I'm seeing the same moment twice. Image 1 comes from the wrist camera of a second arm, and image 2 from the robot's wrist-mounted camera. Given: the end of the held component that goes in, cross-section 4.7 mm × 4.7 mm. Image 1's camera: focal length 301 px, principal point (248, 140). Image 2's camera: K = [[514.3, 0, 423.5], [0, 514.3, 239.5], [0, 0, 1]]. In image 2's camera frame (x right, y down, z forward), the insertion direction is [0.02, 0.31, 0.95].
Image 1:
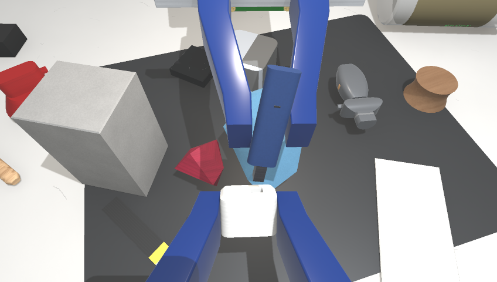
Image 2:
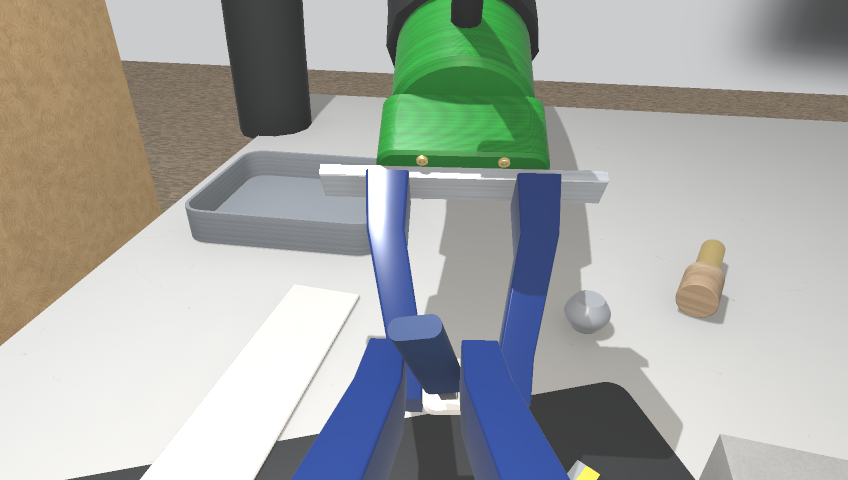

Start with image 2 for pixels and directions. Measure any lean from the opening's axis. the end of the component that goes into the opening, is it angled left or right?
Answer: right
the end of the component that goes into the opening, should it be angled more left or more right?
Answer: left
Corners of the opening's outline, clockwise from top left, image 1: (250, 187), (261, 187), (263, 192), (250, 192)
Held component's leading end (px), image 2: (448, 392)
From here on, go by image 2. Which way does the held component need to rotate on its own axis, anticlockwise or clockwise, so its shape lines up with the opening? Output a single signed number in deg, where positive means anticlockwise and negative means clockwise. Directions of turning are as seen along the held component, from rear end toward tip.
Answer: -2
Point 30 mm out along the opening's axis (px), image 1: (256, 124)
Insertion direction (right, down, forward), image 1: [0.01, 0.97, 0.25]
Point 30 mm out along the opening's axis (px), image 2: (453, 388)
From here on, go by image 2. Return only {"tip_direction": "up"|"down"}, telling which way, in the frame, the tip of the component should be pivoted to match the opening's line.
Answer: {"tip_direction": "up"}
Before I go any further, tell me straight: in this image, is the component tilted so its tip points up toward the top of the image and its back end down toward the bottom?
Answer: No
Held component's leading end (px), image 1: (257, 178)
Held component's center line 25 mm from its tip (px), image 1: (269, 129)
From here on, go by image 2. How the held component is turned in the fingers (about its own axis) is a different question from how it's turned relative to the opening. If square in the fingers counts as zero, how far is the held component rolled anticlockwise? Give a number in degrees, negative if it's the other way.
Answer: 2
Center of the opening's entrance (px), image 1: (256, 189)
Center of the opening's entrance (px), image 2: (449, 390)
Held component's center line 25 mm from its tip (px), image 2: (434, 364)
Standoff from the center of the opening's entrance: 5 mm
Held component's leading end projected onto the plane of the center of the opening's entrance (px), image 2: (448, 392)
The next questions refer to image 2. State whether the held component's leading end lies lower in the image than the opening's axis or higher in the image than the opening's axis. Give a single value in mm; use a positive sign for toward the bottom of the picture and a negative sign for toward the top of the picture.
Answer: 0
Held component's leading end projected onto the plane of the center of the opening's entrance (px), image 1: (257, 189)
